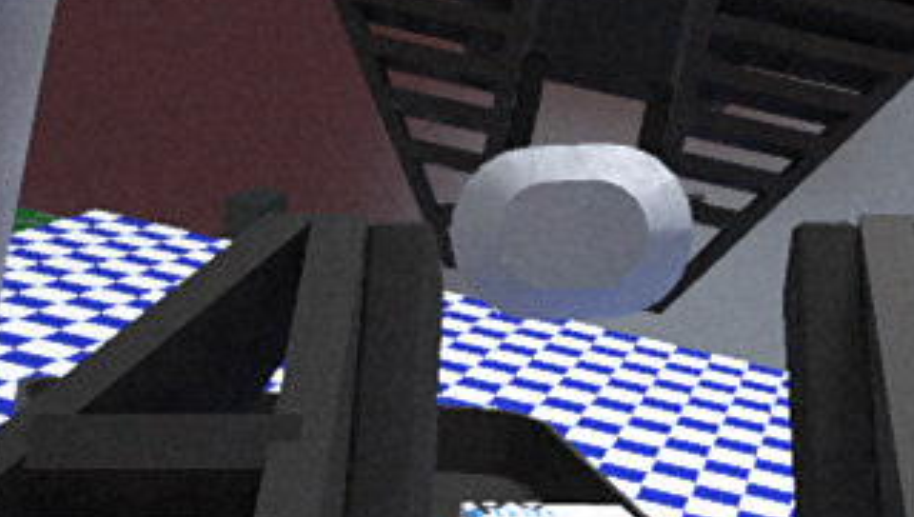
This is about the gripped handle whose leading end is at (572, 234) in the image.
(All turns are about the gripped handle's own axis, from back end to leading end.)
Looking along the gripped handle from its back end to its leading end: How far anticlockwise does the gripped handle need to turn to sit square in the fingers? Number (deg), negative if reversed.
+15
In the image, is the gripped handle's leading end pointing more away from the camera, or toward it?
toward
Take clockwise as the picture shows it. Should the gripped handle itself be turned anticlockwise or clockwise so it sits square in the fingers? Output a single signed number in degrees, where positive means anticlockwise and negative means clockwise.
-15
